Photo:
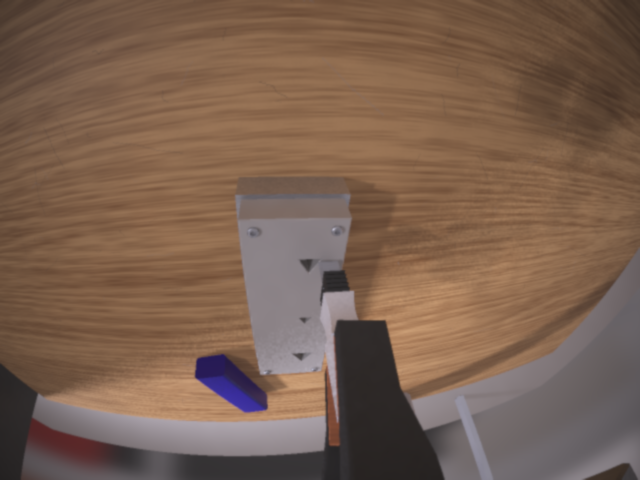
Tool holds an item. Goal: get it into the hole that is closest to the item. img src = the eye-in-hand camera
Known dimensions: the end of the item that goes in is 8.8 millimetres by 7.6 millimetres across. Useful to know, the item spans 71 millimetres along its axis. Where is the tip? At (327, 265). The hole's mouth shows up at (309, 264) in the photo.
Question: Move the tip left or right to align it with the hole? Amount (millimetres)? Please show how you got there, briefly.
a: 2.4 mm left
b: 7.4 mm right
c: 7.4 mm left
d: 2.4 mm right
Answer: Tip at (327, 265), hole at (309, 264)
Gap along the axis ≈ 1.1 mm
Pushed straight in, it lands at (326, 263)
Its miss has a component of 17.0 px right
Scale that way ≈ 2.29 px/mm
Offset = 17.0 / 2.29 = 7.4 mm
Answer: c
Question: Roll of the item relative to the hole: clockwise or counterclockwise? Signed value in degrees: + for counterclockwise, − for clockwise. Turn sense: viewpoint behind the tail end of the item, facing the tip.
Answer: 0
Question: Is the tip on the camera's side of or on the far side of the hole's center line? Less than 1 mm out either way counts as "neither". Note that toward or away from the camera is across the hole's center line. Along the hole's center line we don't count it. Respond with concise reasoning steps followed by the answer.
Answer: Tip at (327, 265), hole at (309, 264)
Gap along the axis ≈ 1.1 mm
Pushed straight in, it lands at (326, 263)
Its miss has a component of 2.5 px away from the camera
Scale that way ≈ 1.61 px/mm
Offset = 2.5 / 1.61 = 1.6 mm
Answer: far side
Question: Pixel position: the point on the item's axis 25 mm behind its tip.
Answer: (337, 311)
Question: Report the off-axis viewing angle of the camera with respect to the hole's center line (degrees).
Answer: 45°
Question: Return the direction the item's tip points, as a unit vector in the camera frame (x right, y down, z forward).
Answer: [-0.14, -0.64, 0.76]
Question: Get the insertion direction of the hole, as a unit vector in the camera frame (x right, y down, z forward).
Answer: [-0.14, -0.64, 0.76]
